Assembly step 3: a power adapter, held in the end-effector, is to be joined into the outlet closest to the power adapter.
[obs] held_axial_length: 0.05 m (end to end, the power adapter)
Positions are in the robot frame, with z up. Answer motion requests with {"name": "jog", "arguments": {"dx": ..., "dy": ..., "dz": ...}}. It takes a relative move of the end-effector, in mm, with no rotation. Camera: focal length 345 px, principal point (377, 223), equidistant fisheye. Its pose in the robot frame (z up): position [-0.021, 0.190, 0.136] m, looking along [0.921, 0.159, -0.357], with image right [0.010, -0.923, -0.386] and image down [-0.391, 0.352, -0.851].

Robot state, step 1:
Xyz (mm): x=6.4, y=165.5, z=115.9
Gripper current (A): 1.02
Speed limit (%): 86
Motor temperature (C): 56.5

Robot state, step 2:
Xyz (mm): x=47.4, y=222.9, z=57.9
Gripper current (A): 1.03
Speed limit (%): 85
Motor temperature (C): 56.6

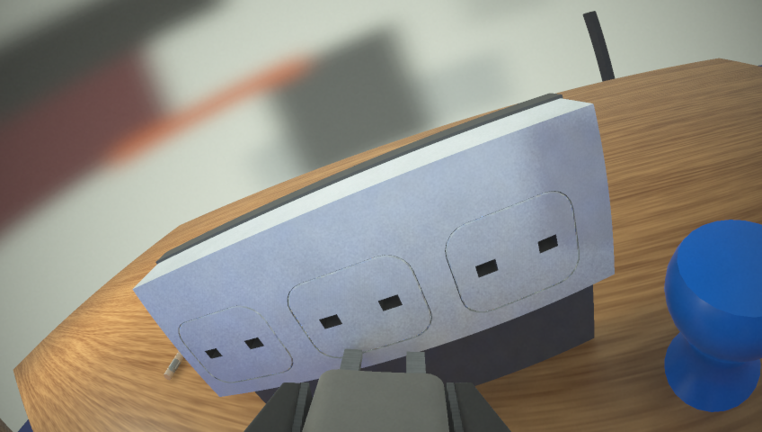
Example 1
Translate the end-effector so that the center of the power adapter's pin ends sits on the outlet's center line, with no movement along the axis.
{"name": "jog", "arguments": {"dx": 0.0, "dy": 1.2, "dz": 19.0}}
